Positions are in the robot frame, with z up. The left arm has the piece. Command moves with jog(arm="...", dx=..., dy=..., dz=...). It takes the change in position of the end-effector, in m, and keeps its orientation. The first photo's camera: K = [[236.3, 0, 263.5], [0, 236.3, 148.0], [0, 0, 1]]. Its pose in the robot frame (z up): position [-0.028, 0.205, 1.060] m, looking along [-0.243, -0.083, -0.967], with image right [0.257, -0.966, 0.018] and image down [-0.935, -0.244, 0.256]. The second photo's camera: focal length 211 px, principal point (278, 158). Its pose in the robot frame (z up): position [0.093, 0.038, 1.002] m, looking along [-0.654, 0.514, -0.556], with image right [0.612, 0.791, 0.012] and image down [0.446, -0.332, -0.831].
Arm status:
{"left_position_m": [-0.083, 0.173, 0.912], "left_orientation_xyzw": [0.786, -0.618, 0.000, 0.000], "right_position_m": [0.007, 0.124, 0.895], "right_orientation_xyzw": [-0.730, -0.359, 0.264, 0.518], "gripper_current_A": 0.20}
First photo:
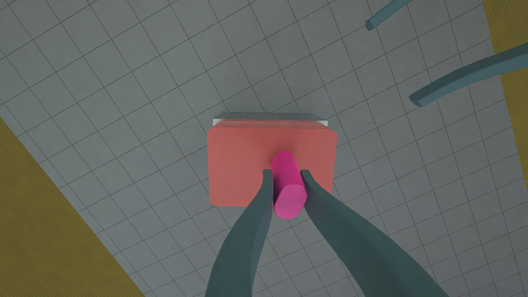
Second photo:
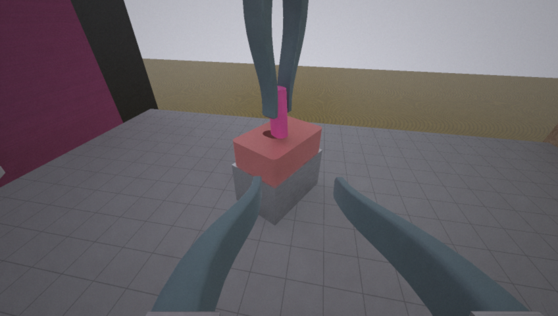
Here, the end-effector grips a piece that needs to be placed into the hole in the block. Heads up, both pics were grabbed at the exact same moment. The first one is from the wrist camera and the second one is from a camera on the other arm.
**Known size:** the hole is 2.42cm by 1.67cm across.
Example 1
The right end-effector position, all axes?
[0.007, 0.124, 0.895]
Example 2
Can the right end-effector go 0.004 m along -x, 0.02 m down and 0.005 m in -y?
jog(arm="right", dx=-0.004, dy=-0.005, dz=-0.020)
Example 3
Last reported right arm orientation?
[-0.730, -0.359, 0.264, 0.518]
